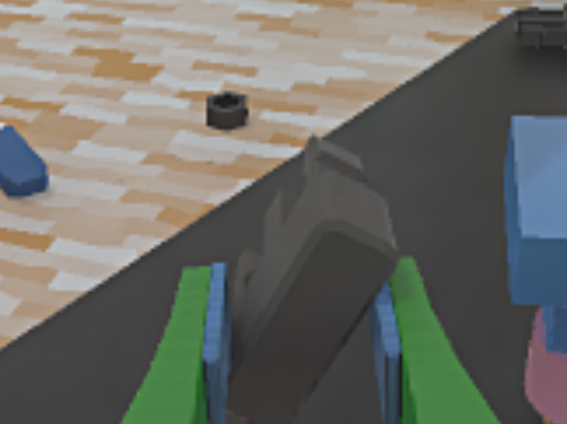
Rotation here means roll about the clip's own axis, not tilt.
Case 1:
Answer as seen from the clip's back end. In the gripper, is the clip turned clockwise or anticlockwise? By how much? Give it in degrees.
31 deg clockwise
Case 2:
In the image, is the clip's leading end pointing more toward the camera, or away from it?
Away
